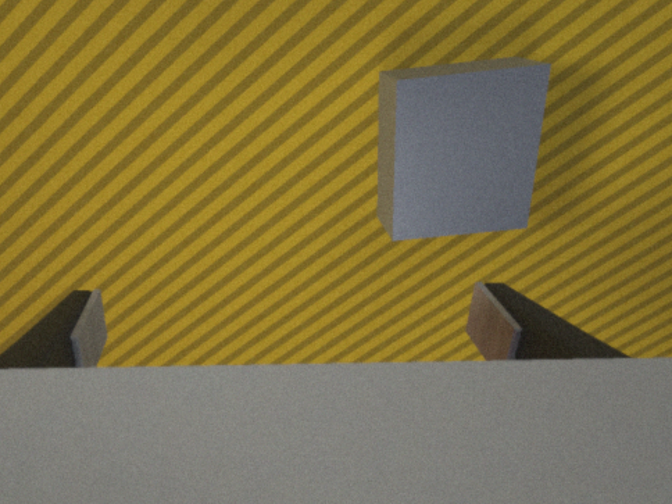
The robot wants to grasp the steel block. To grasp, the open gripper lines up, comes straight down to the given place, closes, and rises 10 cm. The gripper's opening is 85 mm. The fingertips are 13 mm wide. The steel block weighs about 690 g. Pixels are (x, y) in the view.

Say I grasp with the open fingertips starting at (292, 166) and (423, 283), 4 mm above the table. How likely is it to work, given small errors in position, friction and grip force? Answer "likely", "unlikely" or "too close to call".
unlikely
